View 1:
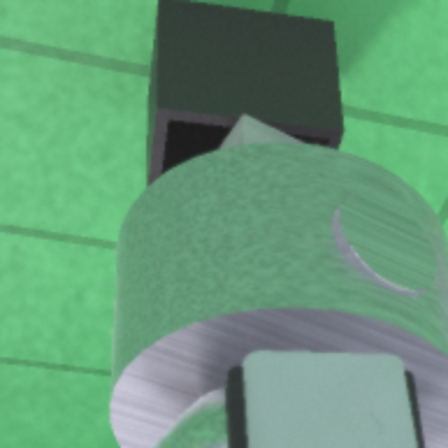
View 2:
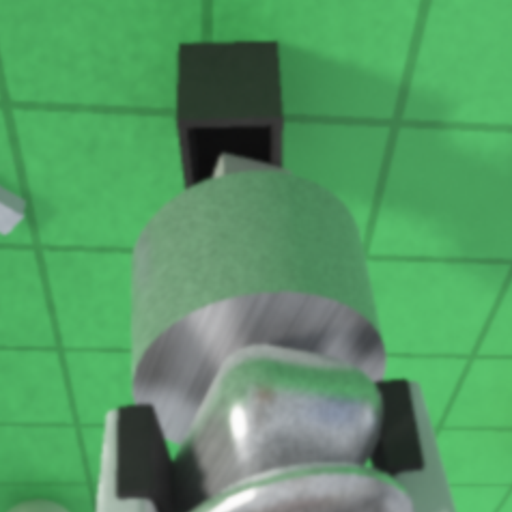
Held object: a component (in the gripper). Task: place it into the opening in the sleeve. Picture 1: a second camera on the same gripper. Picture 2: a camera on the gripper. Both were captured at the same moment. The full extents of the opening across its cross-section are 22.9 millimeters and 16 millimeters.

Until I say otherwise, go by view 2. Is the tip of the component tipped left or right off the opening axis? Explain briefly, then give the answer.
Tip at x=238, y=200
50 mm back along its center line: x=262, y=406
If it were straight, that would be at x=244, y=409
The difference has a component of 18.1 px right
At about 5.96 px/mm, that's 18.1 / 5.96 = 3.0 mm
Its tail end leans asin(3.0 / 50) = 3° that way, so its tip points left
Final answer: Left

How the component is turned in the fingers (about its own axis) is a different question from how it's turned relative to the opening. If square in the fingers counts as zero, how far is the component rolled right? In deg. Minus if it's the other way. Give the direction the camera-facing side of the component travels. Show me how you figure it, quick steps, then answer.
Across its tip, its midline runs from x=207, y=193 to x=269, y=207
Square in the fingers, that would run from x=205, y=204 to x=271, y=196
So it's rolled about 24° right
Final answer: 24

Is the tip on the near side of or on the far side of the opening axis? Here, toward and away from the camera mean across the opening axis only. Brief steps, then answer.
View 2: tip at x=238, y=200, opening at x=233, y=176
View 1: tip at x=280, y=174, opening at x=241, y=170
Let g be the gap along the axis, d the offset away from view 2's camera, and s the offset to the right in view 2
s ≈ 1.0 mm
In view 2 it looks 4.7 mm out along the axis: 0.65 g + 0.76 d = 4.7
In view 1 it looks 5.6 mm across the axis (right is positive): 0.98 d + 0.2 s = 5.6
Solving: g = 0.8 mm, d = 5.5 mm
Final answer: Far side

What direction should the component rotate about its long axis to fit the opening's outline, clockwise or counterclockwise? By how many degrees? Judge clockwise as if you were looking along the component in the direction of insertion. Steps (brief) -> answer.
Across its tip, its midline runs from x=207, y=193 to x=269, y=207
Matched to the opening, that would run from x=205, y=202 to x=271, y=198
So it's rolled about 21° clockwise
Final answer: 21° counterclockwise
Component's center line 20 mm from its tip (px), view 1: x=286, y=275
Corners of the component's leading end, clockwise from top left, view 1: x=243, y=114, x=361, y=170, x=312, y=228, x=198, y=178
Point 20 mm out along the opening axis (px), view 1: x=245, y=277
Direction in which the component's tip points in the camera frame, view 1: [-0.06, -0.84, 0.53]
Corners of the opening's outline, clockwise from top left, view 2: x=186, y=127, x=273, y=125, x=274, y=218, x=197, y=221
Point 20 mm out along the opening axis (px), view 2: x=234, y=251
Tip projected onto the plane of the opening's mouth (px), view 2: x=238, y=197
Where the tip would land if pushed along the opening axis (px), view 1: x=279, y=170
